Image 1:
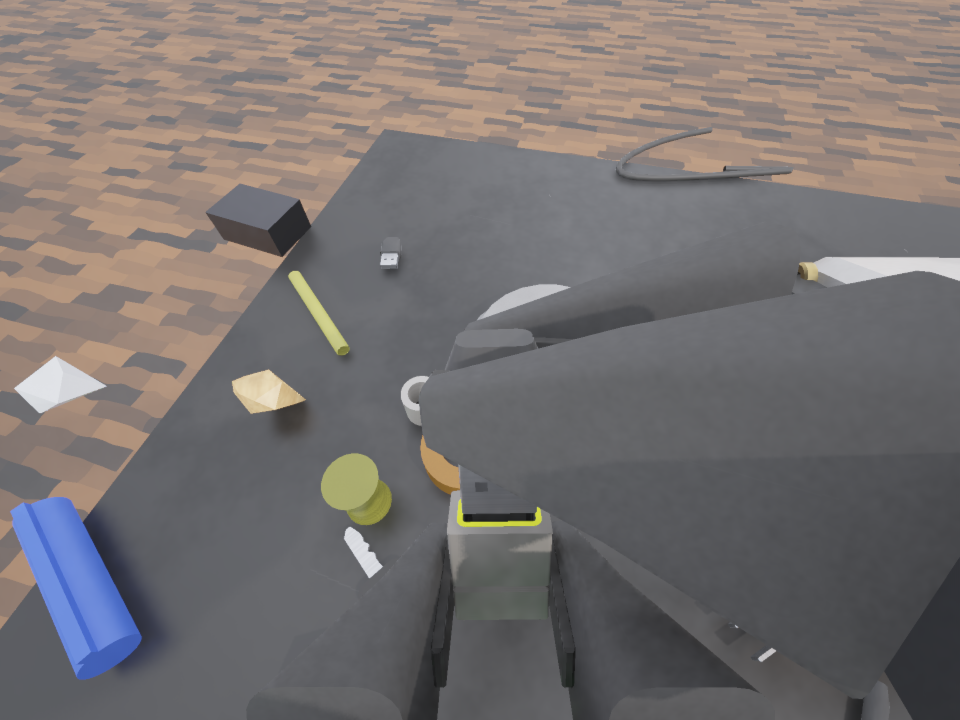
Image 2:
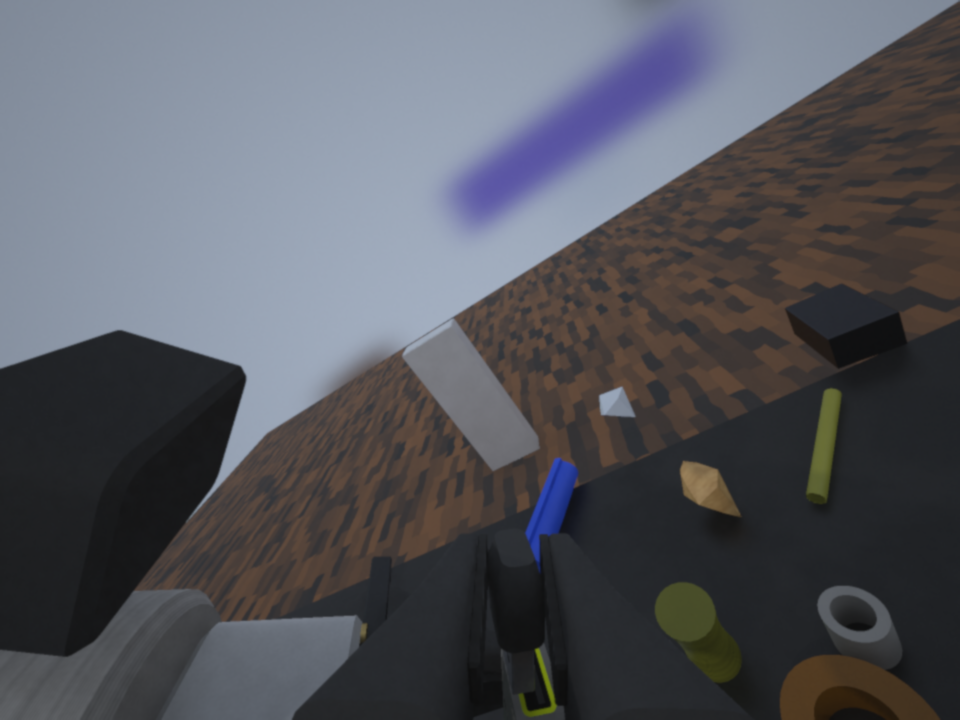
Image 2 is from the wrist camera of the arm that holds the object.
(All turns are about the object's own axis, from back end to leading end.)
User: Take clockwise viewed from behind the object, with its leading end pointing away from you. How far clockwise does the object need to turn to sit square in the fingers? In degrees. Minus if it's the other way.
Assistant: 12.1
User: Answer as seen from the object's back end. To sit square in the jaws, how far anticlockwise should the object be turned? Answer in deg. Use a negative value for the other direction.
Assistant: -12.1
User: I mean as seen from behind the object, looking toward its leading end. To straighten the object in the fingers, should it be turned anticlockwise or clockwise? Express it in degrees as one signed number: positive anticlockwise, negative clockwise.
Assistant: -12.1
